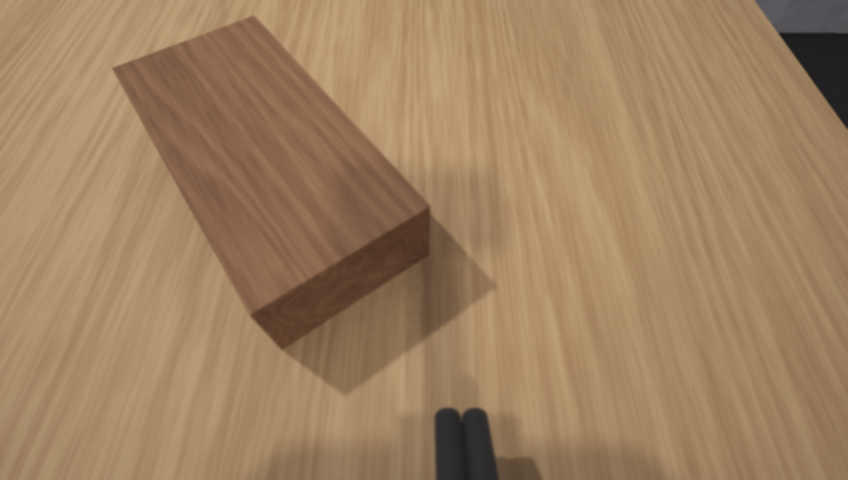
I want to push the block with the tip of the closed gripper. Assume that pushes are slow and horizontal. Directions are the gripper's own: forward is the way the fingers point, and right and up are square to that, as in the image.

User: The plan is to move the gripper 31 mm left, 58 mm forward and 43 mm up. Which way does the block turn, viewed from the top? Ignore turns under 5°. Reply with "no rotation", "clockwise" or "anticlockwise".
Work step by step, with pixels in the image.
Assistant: The push goes from (460, 420) to (367, 205).
In the image, it goes mostly up.
The center of mass is at (266, 158).
The push's line passes right of the center of mass.
Pushing up, right of the center of mass, turns it counterclockwise.
Answer: anticlockwise
